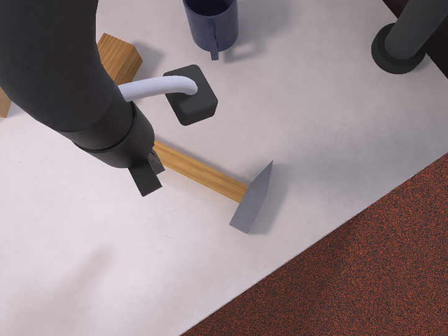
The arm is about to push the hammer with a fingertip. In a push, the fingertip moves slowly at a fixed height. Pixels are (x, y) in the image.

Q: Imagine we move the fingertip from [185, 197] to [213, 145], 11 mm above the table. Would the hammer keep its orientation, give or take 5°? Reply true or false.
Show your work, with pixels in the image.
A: In the image, it goes mostly up.
The center of mass is at [245, 197].
The push's line passes left of the center of mass.
Pushing up, left of the center of mass, turns it clockwise.
Answer: false
